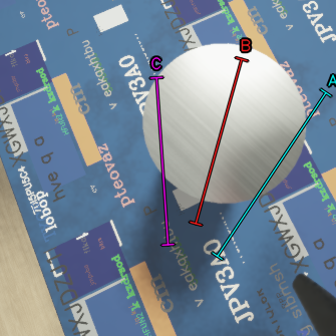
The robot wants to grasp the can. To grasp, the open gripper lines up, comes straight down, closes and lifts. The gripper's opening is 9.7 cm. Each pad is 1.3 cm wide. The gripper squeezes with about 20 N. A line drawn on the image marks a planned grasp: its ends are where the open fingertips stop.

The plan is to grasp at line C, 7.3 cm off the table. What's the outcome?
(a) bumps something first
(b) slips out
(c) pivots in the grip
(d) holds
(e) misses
b
